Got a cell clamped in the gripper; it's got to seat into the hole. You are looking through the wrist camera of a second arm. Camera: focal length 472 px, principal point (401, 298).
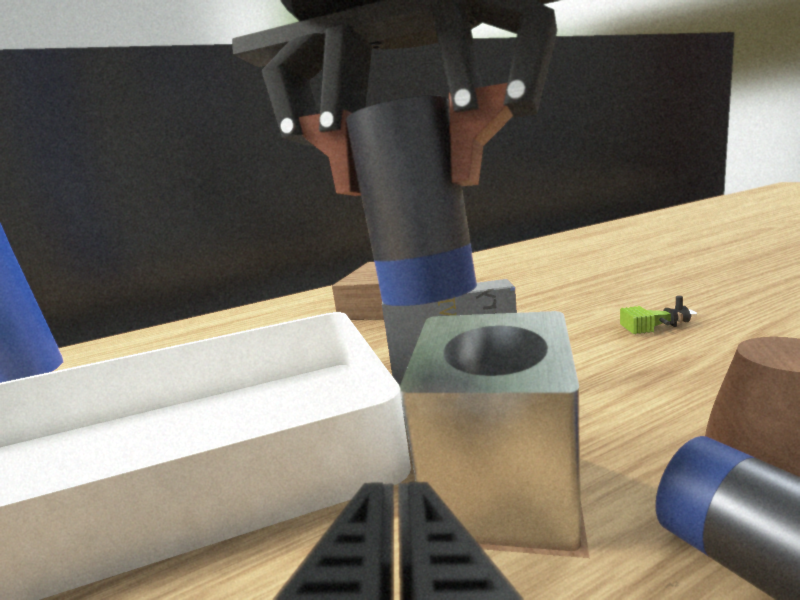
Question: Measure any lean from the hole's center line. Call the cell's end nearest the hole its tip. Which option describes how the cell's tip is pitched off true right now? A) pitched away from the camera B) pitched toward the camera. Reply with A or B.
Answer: B
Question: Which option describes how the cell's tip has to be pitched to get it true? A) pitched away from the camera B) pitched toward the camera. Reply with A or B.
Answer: A
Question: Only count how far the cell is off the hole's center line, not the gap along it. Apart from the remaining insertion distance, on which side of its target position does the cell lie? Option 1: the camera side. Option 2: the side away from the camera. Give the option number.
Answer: 2
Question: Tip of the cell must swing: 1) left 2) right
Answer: 1
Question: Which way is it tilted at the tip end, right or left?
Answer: right
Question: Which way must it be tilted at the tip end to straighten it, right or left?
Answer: left
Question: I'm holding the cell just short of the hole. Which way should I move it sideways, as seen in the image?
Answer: Right.
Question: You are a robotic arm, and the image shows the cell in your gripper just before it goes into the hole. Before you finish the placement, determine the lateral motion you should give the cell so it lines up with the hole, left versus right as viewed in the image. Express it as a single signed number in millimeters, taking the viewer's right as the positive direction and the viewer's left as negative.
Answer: +19.9 mm
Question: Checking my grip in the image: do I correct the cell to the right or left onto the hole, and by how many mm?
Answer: Right, 19.9 mm
